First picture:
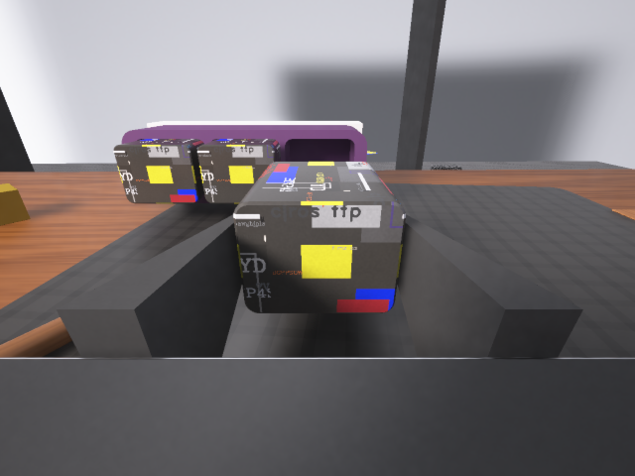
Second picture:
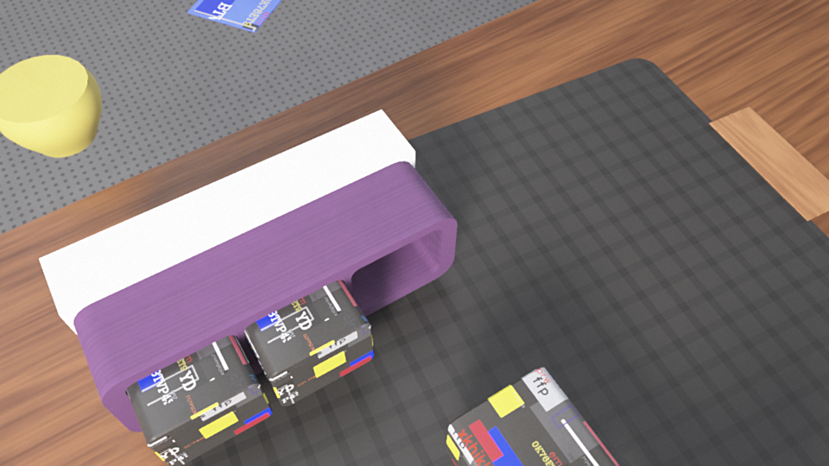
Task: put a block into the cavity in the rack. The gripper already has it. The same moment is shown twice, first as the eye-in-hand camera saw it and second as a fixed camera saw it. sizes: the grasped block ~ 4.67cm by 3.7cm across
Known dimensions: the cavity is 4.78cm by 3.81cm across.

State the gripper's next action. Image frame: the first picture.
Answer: It's lined up and straight, so guide it straight in.
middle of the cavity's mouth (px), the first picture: (319, 167)
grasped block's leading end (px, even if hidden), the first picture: (319, 201)
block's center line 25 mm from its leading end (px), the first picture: (319, 221)
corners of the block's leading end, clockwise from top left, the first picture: (268, 163), (371, 163), (365, 236), (273, 236)
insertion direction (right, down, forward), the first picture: [0.00, -0.42, 0.91]
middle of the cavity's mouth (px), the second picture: (398, 271)
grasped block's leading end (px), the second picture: (493, 408)
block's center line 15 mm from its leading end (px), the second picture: (514, 439)
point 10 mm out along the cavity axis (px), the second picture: (409, 287)
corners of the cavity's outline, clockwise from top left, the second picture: (350, 273), (442, 226), (439, 269), (356, 314)
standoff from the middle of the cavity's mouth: 78 mm
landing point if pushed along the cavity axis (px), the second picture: (397, 271)
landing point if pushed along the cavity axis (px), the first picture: (319, 167)
